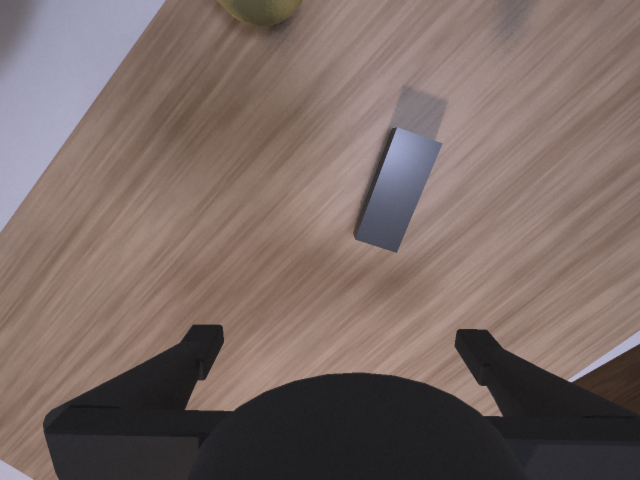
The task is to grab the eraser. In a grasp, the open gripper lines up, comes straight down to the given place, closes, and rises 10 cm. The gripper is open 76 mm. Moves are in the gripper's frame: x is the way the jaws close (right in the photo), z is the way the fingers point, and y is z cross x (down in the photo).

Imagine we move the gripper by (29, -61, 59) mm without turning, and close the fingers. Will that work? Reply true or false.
true

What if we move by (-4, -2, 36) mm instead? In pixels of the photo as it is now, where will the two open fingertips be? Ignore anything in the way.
(237, 283) and (413, 286)
